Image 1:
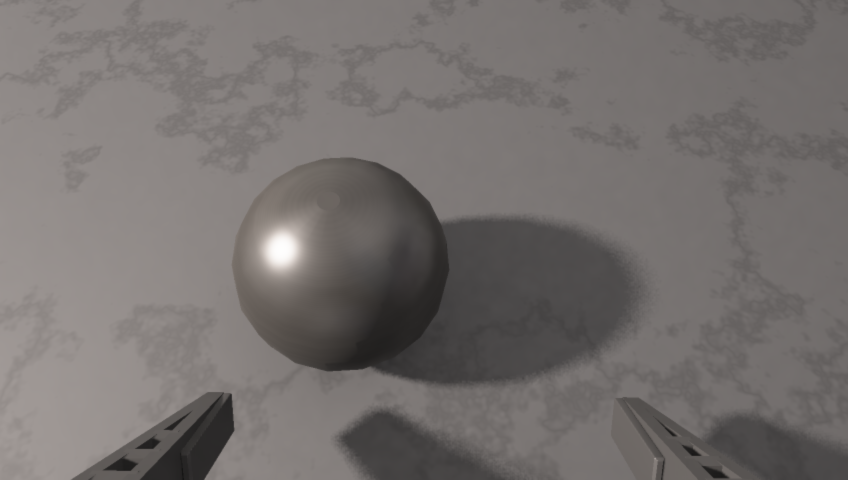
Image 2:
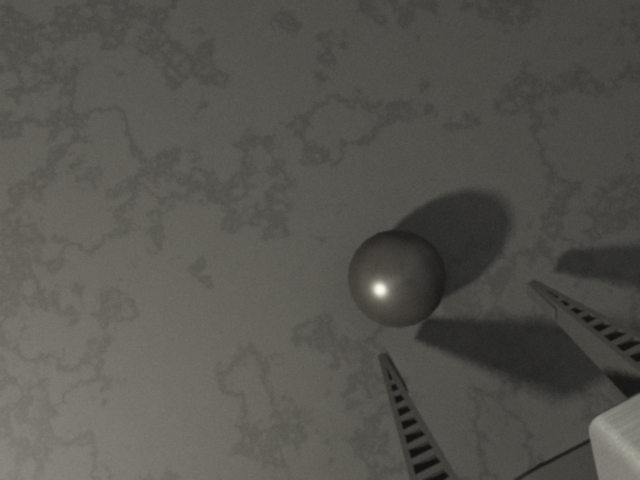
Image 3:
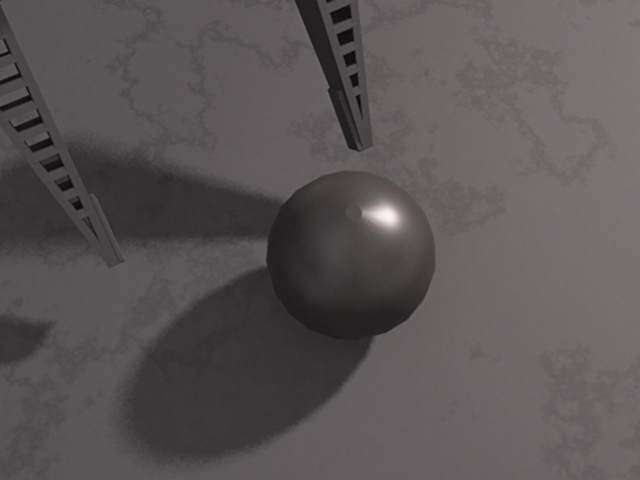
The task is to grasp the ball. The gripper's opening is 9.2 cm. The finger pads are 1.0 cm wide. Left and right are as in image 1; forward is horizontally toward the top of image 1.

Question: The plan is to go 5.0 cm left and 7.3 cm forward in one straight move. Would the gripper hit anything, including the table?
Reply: Yes
